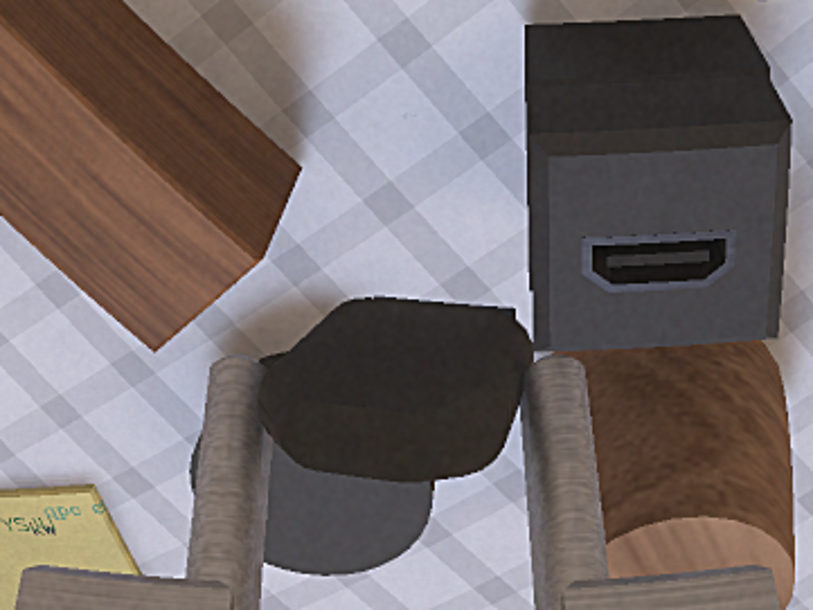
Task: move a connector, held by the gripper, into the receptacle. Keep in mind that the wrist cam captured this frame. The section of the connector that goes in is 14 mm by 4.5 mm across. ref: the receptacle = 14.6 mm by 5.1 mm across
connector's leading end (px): (444, 322)
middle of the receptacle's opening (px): (659, 262)
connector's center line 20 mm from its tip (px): (401, 384)
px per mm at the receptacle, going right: 9.2
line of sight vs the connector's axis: 19 degrees
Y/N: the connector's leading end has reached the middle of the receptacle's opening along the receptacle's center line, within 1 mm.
no
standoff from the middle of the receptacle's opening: 13 mm
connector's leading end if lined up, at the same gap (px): (671, 323)
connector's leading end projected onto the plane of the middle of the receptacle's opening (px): (452, 261)
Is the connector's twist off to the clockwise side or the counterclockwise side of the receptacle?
clockwise
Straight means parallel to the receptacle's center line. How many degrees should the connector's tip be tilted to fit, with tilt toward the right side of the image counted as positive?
-5°
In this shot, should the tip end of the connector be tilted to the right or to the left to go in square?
It should be tilted to the left.
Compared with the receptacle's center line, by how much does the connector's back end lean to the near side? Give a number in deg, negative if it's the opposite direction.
16
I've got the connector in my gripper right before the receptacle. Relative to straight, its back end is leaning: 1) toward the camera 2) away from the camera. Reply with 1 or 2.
1
